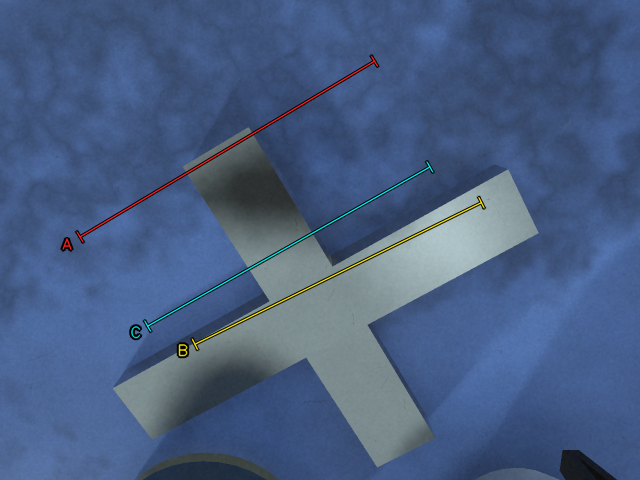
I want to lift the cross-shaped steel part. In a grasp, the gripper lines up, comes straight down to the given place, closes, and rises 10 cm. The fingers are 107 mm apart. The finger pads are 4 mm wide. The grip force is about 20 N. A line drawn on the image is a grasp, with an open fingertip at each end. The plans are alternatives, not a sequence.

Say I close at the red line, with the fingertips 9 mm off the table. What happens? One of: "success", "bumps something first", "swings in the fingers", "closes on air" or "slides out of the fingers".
swings in the fingers

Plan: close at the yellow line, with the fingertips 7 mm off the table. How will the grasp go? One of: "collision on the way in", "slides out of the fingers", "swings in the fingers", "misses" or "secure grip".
collision on the way in
